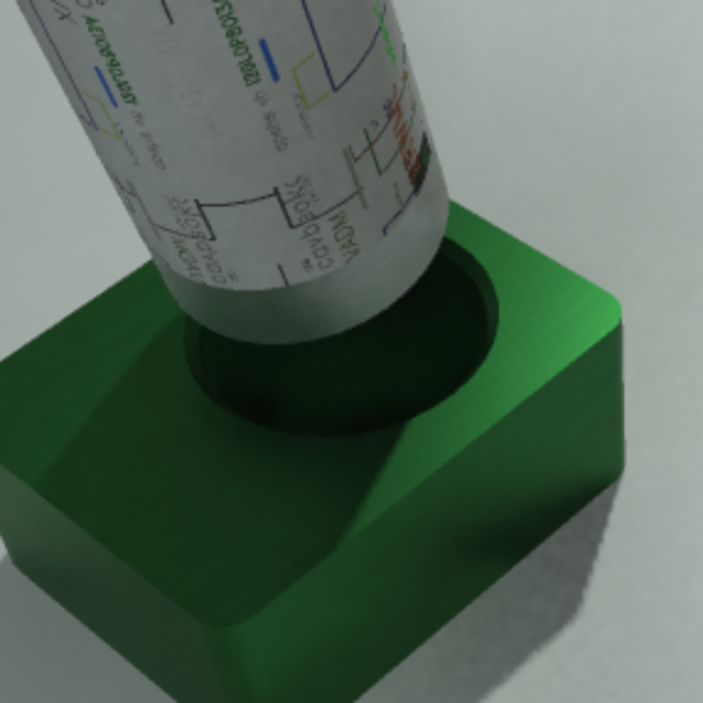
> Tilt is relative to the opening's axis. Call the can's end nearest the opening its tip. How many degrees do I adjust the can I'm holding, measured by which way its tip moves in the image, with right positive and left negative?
-8.0°
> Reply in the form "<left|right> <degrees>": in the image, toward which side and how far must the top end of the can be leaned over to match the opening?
right 8.0
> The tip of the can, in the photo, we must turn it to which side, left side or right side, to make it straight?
left
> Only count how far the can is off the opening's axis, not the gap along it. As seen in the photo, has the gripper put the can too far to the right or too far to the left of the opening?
It has put it too far to the left.
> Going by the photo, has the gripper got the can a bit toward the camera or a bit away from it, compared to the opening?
A bit away from the camera, 4 mm.
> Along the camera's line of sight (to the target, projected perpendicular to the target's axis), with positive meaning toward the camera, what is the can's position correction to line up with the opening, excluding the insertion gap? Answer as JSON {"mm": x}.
{"mm": 4}
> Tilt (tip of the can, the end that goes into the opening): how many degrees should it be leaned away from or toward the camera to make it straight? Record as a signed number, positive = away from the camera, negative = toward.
-7.0°
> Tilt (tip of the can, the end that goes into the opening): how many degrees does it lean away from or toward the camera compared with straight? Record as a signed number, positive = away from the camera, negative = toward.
7.0°
